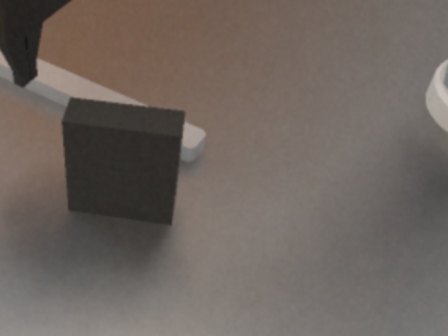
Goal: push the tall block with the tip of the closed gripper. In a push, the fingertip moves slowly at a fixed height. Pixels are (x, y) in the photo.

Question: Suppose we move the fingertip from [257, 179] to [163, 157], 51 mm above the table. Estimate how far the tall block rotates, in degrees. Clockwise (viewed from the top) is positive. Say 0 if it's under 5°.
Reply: 0
